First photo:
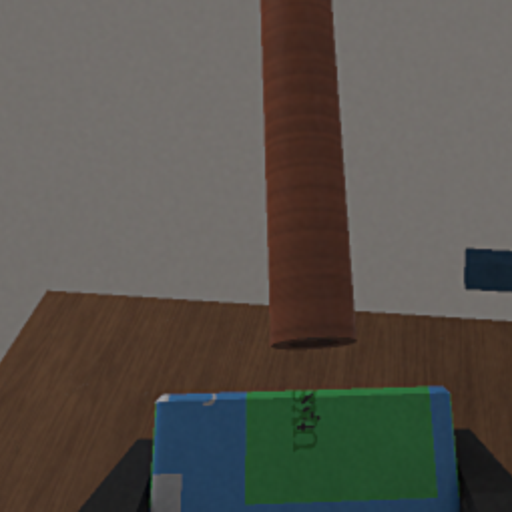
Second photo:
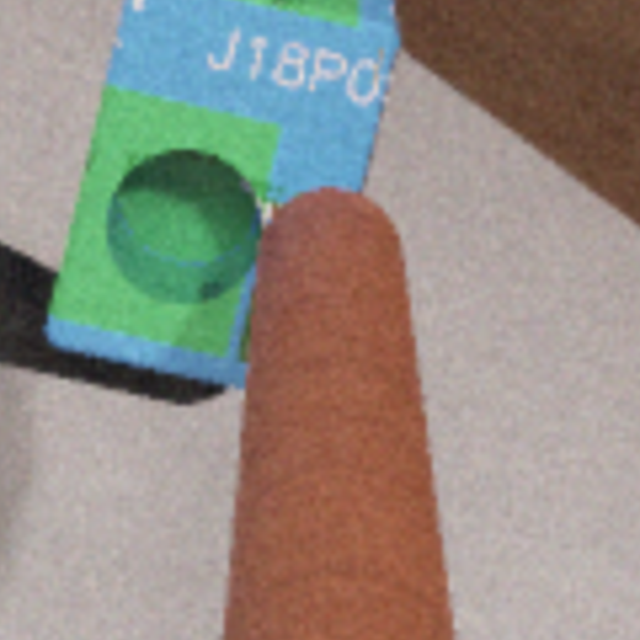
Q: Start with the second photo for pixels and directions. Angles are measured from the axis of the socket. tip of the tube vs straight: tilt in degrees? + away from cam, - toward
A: +2°

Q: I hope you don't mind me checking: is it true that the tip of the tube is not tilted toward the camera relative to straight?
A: Yes

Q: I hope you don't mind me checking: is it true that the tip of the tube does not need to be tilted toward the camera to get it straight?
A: No

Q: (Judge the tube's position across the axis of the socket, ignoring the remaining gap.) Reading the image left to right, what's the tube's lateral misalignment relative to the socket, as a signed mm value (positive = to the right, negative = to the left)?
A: +17 mm
